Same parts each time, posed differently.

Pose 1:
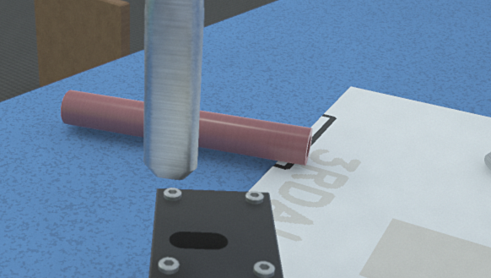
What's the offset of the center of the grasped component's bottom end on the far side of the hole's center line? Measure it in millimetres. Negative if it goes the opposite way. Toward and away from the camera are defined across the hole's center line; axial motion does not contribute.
10
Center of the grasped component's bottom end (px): (170, 175)
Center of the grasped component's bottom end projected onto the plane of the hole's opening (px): (168, 221)

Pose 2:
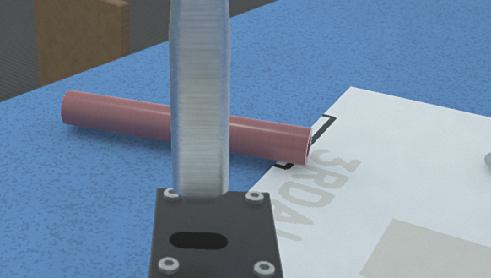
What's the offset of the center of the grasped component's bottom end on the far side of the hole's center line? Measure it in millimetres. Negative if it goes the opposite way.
2
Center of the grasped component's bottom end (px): (200, 199)
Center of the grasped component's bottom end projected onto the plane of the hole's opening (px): (198, 236)

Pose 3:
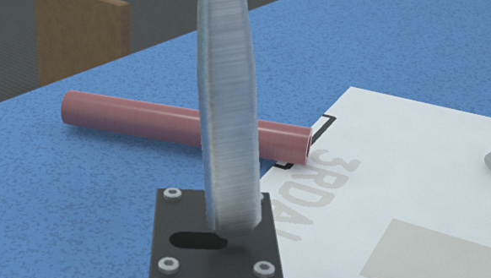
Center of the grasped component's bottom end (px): (234, 233)
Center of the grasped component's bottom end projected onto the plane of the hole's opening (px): (234, 241)

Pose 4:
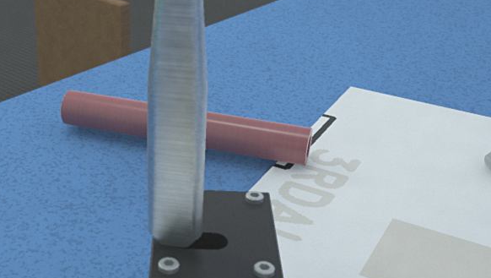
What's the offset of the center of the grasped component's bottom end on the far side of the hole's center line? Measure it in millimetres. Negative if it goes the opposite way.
-2
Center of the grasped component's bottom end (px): (174, 242)
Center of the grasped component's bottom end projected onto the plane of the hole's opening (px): (174, 243)

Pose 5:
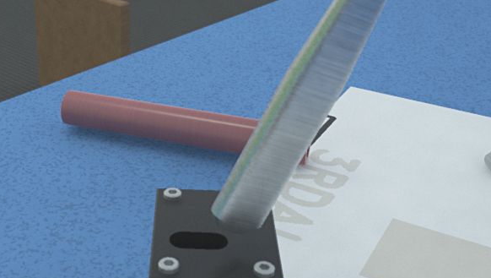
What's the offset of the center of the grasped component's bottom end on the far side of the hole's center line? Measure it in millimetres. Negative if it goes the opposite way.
-3
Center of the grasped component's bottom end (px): (230, 227)
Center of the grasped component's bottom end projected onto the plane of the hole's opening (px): (228, 247)

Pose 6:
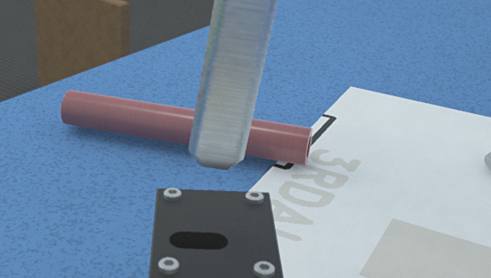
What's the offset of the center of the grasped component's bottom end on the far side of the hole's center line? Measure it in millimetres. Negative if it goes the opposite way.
5
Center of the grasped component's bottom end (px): (213, 164)
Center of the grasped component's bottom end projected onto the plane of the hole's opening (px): (209, 231)

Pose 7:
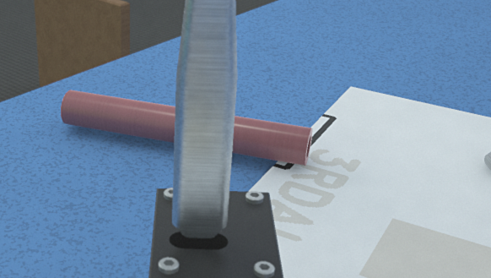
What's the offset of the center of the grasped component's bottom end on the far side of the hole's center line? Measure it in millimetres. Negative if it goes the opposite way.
0
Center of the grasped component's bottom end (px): (198, 233)
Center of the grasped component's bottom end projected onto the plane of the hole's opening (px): (198, 240)

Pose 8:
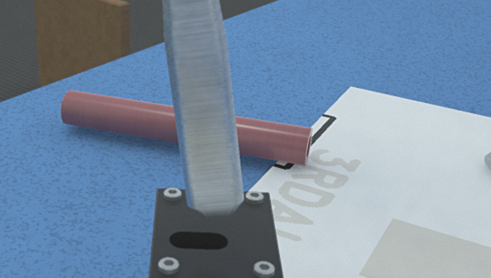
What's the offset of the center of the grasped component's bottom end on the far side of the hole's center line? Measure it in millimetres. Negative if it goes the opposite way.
-3
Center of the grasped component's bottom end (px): (217, 213)
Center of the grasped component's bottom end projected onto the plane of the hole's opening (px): (214, 248)
